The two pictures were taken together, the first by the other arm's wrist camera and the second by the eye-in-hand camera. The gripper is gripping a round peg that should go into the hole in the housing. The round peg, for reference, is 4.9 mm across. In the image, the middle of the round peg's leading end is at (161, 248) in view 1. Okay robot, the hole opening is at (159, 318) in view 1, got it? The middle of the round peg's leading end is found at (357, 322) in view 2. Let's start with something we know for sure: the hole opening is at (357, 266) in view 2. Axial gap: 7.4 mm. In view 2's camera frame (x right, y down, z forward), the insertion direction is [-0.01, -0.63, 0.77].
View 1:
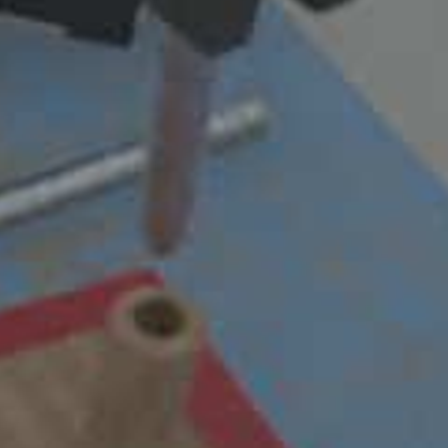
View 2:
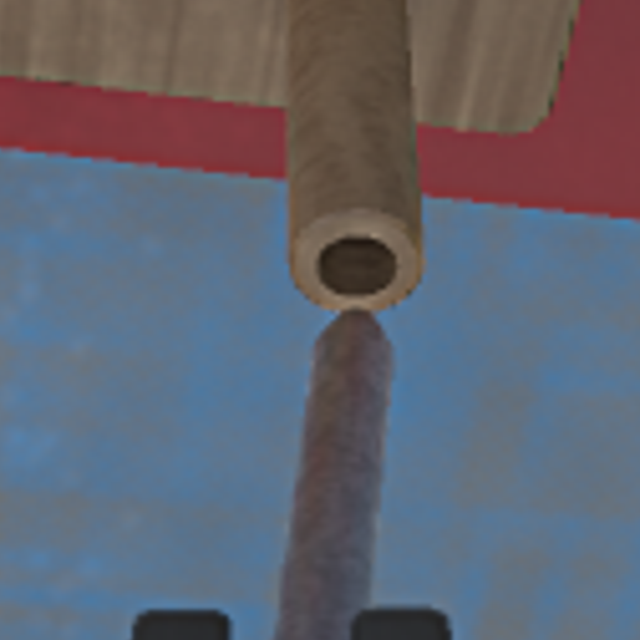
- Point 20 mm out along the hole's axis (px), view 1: (205, 153)
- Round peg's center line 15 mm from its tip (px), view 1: (180, 124)
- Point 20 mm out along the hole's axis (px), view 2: (365, 493)
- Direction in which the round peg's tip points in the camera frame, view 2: [0.10, -0.62, 0.78]
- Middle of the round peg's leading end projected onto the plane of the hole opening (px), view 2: (354, 244)
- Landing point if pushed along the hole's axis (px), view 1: (145, 306)

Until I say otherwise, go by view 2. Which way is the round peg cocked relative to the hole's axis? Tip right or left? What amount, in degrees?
6° right

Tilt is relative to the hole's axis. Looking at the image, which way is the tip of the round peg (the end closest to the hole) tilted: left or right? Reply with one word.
right

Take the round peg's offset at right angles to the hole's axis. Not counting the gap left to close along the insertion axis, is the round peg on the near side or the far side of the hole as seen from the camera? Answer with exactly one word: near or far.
near

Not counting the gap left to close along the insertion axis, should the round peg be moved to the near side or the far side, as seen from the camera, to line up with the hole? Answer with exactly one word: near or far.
far

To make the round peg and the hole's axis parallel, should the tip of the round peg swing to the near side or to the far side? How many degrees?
1° to the near side

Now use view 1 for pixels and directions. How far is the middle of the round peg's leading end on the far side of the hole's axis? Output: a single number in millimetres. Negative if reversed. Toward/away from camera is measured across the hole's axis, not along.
1

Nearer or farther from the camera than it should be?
farther
